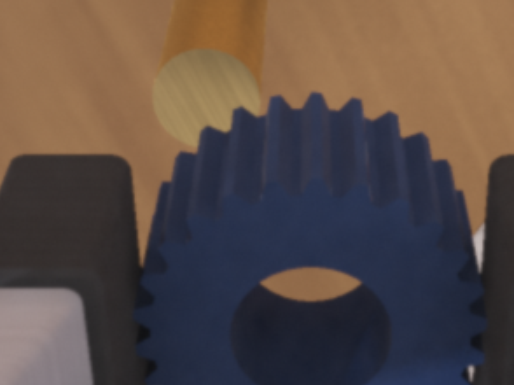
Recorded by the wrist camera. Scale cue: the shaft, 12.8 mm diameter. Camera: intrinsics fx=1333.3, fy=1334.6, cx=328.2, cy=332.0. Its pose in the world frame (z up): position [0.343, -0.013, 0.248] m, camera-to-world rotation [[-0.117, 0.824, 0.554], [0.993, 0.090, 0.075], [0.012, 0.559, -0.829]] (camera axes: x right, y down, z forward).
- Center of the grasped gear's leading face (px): (310,239)
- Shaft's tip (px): (206,99)
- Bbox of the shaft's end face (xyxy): [153, 48, 259, 148]
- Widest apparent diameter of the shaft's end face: 108 px
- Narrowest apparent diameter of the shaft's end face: 98 px
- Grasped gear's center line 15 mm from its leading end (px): (311,325)
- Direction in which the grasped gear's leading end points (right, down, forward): [-0.01, -0.56, 0.83]
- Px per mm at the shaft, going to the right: 8.5
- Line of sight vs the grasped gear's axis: 30°
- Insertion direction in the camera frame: [-0.01, -0.56, 0.83]
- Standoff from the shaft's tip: 34.9 mm
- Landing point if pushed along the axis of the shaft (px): (310,92)
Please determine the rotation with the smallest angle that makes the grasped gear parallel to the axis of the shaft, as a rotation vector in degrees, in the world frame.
[0, 0, 0]
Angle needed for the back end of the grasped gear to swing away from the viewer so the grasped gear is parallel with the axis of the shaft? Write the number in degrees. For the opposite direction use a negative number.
0
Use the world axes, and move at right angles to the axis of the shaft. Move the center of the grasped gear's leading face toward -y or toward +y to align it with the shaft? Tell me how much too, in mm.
-y, 12.2 mm
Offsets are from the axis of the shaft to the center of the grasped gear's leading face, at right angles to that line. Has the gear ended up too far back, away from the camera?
No
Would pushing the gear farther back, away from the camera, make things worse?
No
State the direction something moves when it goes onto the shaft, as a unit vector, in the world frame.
[0.00, 0.00, -1.00]
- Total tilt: 0°
